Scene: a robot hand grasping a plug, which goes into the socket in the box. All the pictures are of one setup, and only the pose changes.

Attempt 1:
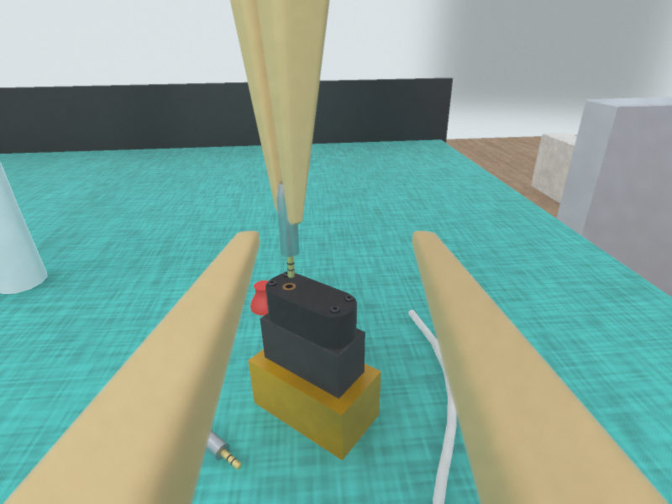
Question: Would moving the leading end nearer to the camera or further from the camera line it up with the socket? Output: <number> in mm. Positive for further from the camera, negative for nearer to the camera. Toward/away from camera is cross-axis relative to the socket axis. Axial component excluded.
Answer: 4.4

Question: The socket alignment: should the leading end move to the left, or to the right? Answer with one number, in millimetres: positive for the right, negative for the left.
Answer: -1.5

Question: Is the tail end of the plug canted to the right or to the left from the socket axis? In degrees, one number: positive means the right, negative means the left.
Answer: 1
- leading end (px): x=291, y=276
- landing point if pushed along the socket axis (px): x=292, y=290

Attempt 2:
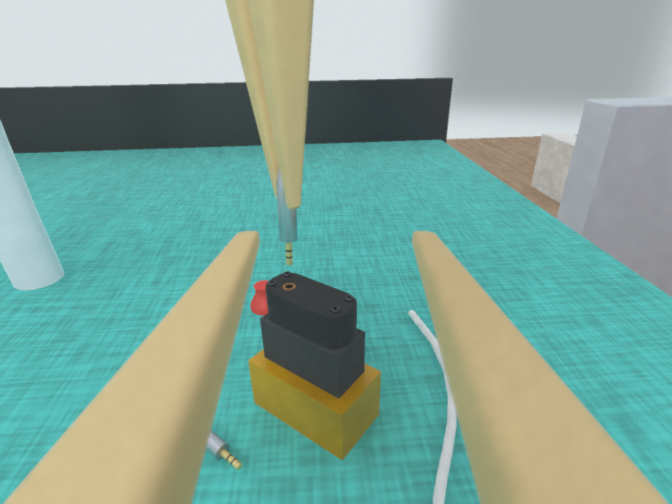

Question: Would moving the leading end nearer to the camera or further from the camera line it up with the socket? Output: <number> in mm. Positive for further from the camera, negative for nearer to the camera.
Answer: 0.2

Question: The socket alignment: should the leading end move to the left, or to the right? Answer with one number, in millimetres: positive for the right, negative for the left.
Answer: -1.0

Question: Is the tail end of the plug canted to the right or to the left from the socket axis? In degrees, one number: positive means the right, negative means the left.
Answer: 2
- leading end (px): x=289, y=264
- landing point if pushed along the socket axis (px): x=291, y=286

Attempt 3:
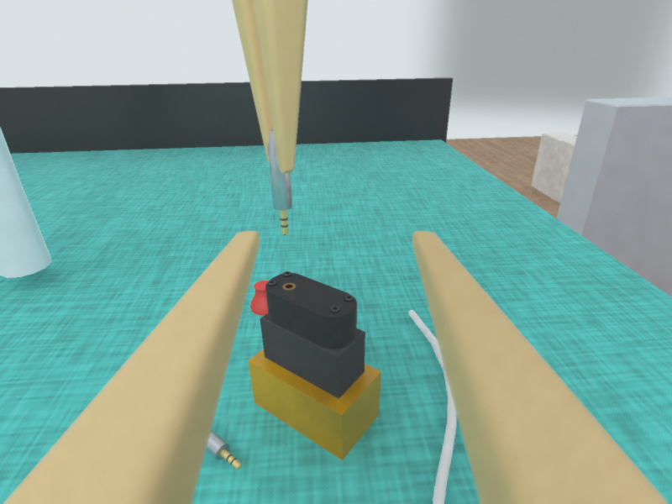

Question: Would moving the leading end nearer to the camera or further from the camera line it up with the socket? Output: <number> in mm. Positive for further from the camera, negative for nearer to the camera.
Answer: 0.0

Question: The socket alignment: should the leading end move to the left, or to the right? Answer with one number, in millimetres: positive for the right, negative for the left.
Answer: 0.0

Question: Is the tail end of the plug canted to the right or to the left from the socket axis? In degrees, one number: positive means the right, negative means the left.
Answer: 0
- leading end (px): x=285, y=234
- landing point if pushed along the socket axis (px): x=289, y=286

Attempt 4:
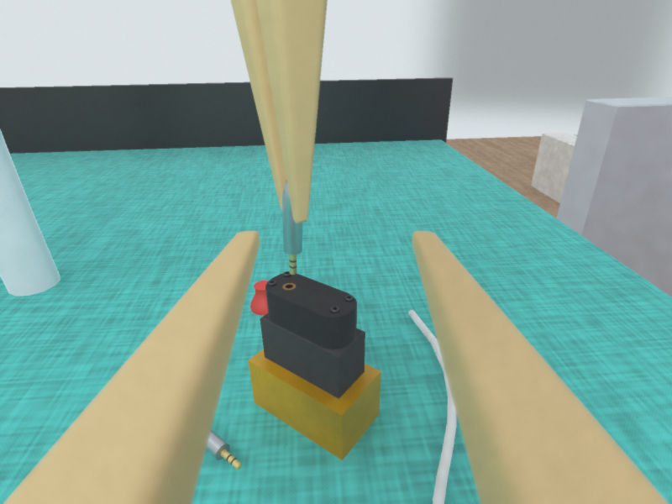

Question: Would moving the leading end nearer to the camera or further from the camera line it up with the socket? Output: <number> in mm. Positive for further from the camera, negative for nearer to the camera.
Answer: 4.2

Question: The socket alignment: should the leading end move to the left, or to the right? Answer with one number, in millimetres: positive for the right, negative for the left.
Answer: -2.5

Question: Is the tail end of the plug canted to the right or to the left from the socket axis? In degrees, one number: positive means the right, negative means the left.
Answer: 3
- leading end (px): x=293, y=273
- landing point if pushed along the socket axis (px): x=294, y=290
